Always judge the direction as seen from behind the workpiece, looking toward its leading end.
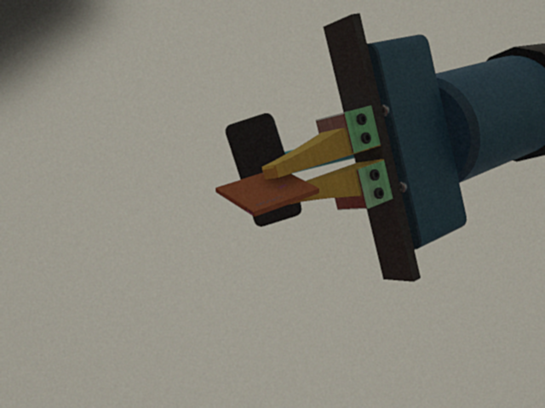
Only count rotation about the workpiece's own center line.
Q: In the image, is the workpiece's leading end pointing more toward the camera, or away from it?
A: toward

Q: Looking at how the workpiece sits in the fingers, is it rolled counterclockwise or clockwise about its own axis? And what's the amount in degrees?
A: counterclockwise, 26 degrees
